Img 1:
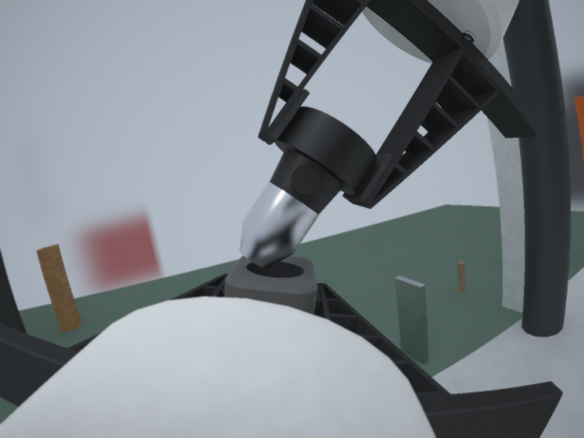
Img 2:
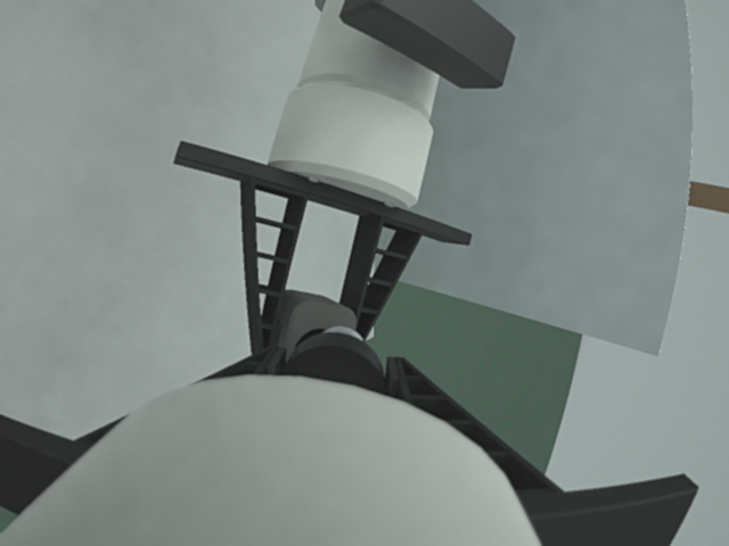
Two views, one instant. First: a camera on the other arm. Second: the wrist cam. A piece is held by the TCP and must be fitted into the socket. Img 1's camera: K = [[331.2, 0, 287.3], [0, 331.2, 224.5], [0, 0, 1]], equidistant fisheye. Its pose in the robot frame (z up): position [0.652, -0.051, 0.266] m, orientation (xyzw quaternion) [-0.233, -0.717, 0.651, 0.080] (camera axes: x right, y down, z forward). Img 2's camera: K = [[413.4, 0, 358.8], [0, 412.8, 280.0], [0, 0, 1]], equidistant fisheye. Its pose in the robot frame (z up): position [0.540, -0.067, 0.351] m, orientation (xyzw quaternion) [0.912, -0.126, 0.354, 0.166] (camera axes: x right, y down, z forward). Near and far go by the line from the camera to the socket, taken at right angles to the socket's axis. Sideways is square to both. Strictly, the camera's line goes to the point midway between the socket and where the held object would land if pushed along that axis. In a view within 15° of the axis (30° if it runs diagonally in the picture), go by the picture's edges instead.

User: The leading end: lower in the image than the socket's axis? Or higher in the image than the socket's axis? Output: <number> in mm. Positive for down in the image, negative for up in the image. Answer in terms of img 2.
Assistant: -7.9
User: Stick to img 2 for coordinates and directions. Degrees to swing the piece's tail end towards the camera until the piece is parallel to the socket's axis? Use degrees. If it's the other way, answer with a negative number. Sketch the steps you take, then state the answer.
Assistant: Leading end at (341, 344)
30 mm back along its center line: (335, 374)
If it were straight, that would be at (382, 372)
The difference has a component of 29.2 px closer to the camera
At about 2.56 px/mm, that's 29.2 / 2.56 = 11.4 mm
Its tail end leans asin(11.4 / 30) = 22° that way, so its leading end points farther from the camera
=> -22
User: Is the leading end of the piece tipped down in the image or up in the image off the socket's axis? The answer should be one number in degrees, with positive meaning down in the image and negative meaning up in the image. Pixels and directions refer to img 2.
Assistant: -18
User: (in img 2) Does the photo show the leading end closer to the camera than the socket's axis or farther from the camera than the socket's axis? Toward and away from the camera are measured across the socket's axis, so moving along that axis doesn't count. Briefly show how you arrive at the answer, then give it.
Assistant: Img 2: leading end at (341, 344), socket at (317, 352)
Img 1: leading end at (253, 259), socket at (275, 268)
Let g be the gap along the axis, d the offset away from img 2's camera, and s the offset downward in img 2
s ≈ -7.9 mm
In img 2 it looks 4.9 mm out along the axis: 0.5 g + 0.86 d + 0.04 s = 4.9
In img 1 it looks 2.4 mm out along the axis: 0.96 g + 0.14 d + 0.24 s = 2.4
Solving: g = 3.9 mm, d = 3.8 mm
=> Farther
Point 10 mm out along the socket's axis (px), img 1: (277, 239)
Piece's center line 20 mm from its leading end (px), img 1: (288, 206)
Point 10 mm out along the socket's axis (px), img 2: (328, 361)
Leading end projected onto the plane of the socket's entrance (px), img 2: (336, 341)
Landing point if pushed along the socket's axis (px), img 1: (252, 271)
